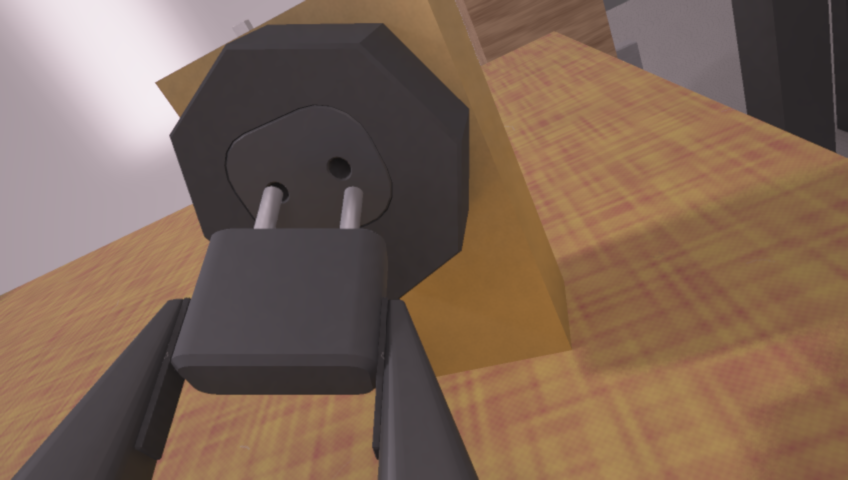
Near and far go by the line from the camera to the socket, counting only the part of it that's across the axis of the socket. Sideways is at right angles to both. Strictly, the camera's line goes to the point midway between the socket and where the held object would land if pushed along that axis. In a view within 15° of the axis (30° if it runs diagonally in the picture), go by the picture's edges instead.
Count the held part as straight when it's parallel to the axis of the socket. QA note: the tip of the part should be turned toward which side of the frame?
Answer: Right
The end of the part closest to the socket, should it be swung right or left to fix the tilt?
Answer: It should be swung right.
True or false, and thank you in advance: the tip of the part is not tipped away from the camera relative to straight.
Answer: True
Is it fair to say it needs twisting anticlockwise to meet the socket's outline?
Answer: Yes
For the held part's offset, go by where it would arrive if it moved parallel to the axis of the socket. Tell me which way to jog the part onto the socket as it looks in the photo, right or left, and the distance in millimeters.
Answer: Left, 3 millimeters
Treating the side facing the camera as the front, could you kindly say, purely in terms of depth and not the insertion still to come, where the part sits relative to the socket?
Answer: In front of it
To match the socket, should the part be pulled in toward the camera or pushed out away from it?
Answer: Pushed out
